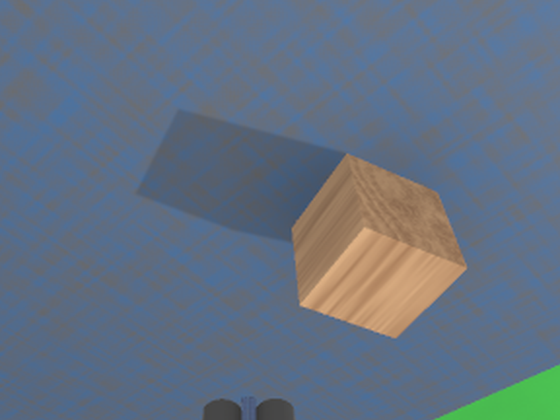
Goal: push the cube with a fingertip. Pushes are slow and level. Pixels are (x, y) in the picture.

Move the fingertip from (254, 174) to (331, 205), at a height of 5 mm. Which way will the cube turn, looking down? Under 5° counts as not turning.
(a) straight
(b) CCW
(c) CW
a
